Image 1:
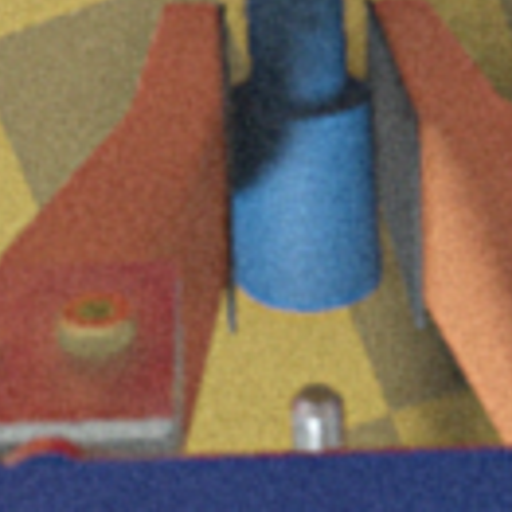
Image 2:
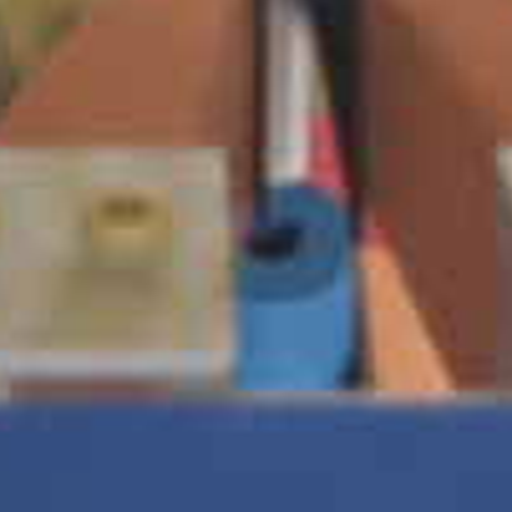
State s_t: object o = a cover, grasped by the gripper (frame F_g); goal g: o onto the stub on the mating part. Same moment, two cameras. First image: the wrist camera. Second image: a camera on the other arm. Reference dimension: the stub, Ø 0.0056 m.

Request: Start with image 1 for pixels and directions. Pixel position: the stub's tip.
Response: (316, 393)

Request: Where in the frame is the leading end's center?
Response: (309, 275)

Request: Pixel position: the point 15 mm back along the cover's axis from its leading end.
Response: (301, 129)

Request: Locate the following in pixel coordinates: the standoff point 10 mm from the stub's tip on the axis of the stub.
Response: (311, 295)

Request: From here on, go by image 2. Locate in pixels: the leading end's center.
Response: (270, 234)

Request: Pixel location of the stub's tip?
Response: (275, 167)

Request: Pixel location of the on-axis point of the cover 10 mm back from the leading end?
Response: (268, 319)

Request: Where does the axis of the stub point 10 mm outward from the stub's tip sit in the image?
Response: (274, 260)

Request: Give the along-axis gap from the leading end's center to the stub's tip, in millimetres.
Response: 10.4 mm

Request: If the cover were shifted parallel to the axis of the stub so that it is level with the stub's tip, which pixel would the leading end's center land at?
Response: (272, 140)

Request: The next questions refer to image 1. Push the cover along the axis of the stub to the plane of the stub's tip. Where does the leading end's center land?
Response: (315, 374)

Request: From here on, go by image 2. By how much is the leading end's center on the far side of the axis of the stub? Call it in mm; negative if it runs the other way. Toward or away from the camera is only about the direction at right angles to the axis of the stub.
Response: 3.3

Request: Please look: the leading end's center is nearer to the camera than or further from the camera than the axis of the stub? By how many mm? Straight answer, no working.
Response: further, 3.3 mm

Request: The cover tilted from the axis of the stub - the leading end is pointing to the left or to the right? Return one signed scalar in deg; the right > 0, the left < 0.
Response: 0
